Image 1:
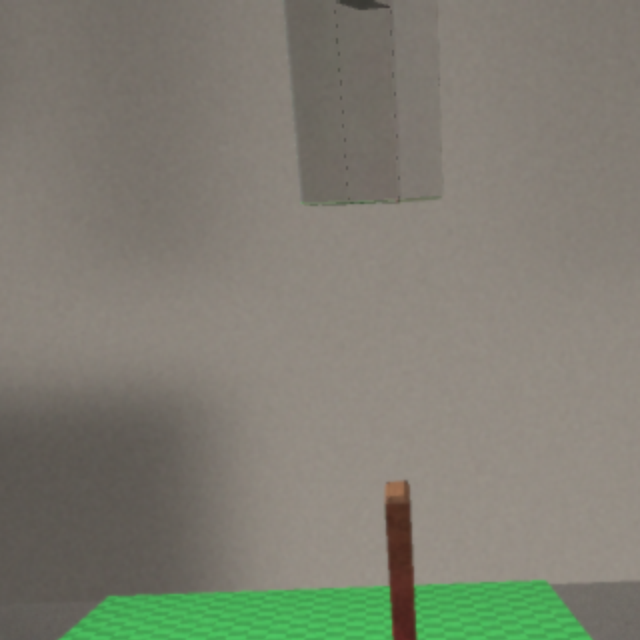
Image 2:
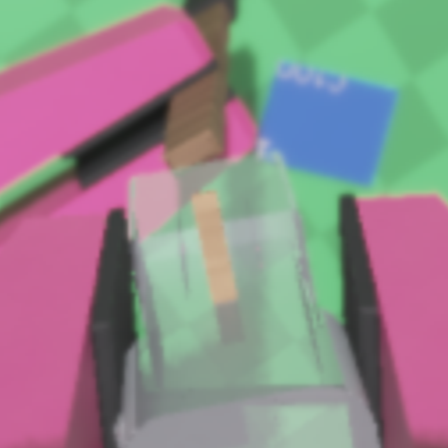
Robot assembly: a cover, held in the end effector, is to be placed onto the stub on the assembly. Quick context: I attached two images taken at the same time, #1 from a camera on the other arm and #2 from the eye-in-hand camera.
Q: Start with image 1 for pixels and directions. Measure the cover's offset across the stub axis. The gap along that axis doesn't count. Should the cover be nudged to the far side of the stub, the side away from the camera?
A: No

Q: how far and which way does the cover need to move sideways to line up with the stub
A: 0.7 mm right

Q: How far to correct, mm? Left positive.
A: -0.7 mm

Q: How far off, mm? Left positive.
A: 0.7 mm

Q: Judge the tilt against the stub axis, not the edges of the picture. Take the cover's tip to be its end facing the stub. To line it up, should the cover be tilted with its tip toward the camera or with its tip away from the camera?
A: Tilt it 4° with its tip away from the camera.

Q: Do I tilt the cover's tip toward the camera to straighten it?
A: No.

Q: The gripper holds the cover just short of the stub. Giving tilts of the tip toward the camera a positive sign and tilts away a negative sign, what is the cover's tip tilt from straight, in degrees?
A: +4°
